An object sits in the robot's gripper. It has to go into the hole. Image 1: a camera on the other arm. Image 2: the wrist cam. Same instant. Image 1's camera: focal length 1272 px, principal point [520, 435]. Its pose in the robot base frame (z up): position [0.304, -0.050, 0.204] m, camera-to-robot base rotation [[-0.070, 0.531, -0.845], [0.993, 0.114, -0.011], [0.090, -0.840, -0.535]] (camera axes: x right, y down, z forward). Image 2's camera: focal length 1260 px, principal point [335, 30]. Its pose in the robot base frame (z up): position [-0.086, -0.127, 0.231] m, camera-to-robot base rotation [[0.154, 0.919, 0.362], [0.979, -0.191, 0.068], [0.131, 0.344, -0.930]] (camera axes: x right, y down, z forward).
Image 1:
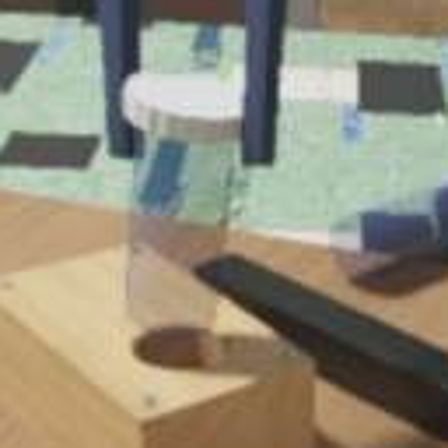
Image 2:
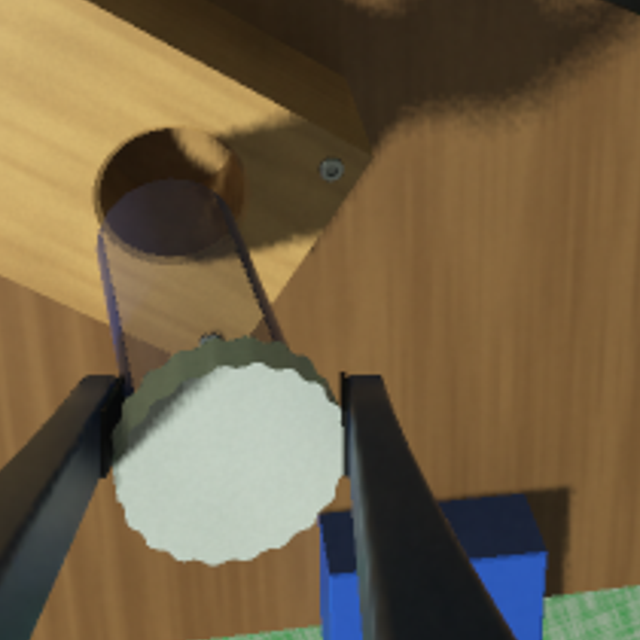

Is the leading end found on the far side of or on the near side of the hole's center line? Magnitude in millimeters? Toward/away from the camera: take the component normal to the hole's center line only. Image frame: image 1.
Near side, 2.2 mm
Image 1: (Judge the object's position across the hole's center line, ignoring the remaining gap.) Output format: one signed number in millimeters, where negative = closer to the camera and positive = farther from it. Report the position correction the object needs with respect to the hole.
2.2
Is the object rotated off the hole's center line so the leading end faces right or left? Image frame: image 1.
Left
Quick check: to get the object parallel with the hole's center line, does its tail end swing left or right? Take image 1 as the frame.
Left
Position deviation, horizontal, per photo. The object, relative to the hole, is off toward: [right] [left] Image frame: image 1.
Left
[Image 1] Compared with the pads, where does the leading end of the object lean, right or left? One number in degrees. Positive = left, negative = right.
14
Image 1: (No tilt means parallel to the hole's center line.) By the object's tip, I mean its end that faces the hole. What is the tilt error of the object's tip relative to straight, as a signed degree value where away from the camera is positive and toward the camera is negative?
+2°
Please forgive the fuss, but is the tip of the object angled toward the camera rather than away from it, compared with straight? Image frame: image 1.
No
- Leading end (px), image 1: [170, 316]
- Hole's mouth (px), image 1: [181, 344]
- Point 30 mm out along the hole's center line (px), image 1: [175, 239]
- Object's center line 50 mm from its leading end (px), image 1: [186, 132]
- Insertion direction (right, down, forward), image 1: [-0.09, 0.84, 0.54]
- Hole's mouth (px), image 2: [172, 196]
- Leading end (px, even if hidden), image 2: [166, 240]
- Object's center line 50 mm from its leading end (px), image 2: [221, 420]
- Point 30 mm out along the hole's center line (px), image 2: [174, 290]
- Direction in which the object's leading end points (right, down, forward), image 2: [-0.26, -0.31, 0.91]
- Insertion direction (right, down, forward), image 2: [-0.13, -0.34, 0.93]
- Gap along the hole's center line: 9.5 mm
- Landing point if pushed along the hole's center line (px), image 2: [166, 212]
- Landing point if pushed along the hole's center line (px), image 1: [172, 349]
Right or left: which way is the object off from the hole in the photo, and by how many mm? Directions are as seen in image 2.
Left, 1.1 mm
